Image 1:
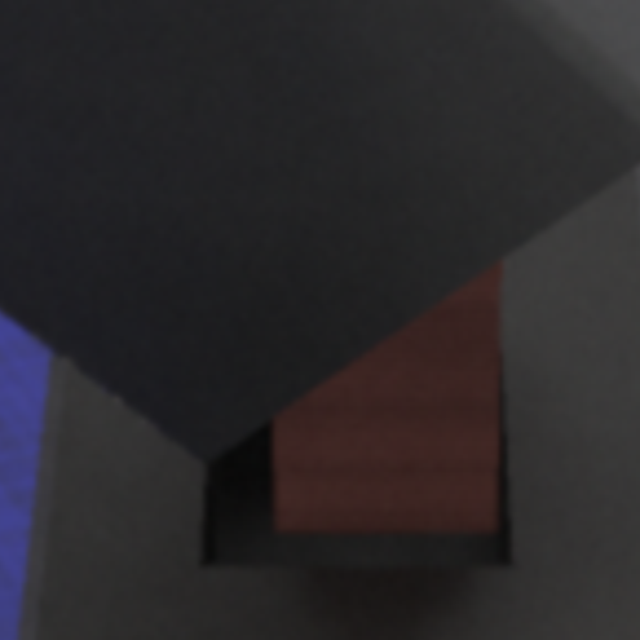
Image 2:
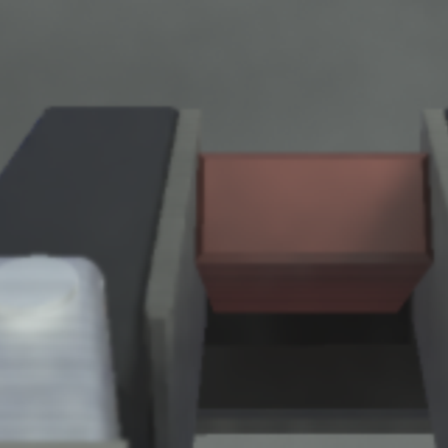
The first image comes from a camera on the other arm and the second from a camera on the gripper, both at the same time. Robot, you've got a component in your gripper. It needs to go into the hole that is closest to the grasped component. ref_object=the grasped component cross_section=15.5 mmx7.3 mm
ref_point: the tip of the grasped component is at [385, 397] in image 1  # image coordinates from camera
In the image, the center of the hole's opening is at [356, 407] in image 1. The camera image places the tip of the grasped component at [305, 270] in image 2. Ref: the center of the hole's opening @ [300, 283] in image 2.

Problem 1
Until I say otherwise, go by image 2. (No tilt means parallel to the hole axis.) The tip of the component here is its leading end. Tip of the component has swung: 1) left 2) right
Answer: 1
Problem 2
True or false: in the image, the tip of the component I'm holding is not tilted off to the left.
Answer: False
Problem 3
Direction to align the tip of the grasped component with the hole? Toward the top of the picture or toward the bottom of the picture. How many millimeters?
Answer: 1.0 mm down
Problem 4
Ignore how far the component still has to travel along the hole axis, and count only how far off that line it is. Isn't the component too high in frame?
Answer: Yes
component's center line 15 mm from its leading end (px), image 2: [309, 240]
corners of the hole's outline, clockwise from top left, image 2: [195, 225], [405, 221], [410, 344], [192, 346]
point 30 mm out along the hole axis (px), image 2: [269, 213]
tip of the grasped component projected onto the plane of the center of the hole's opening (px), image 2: [305, 271]
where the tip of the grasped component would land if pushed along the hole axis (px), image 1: [385, 414]
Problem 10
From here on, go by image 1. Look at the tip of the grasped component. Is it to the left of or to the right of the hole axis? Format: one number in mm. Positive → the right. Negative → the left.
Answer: 1.0
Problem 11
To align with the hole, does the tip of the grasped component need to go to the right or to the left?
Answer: left
